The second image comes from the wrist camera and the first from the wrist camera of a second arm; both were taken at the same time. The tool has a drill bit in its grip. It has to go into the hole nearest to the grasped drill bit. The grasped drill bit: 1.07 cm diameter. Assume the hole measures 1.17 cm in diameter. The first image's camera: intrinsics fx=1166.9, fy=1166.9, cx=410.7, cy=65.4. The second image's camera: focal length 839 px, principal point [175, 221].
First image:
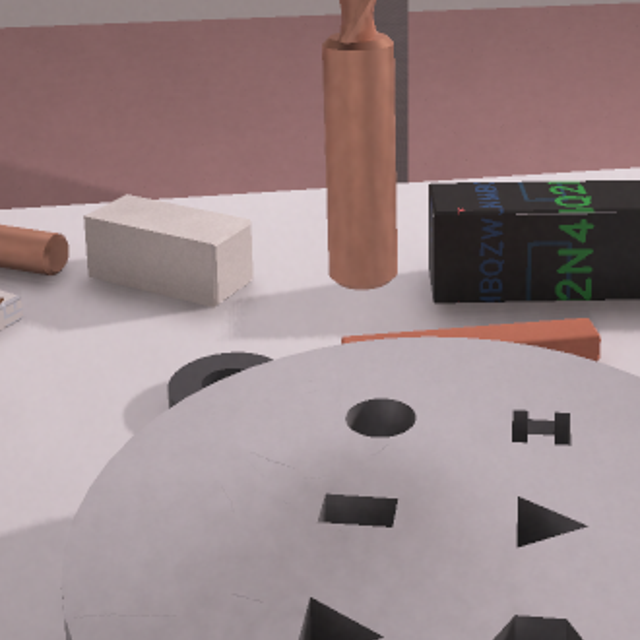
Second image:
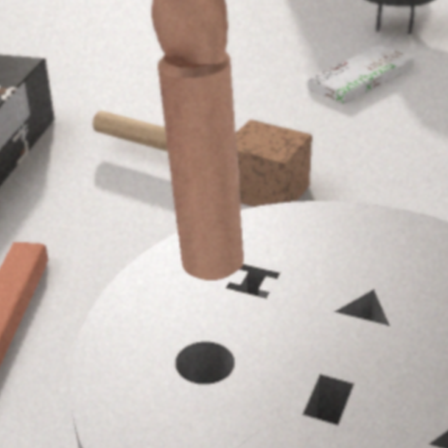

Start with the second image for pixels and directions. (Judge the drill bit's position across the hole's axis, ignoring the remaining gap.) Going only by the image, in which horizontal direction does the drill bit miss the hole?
Rightward
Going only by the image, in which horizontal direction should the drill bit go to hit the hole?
Leftward
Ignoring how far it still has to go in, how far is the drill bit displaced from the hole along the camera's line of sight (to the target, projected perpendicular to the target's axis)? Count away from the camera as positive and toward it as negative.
-3 mm
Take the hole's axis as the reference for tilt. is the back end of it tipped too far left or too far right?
left
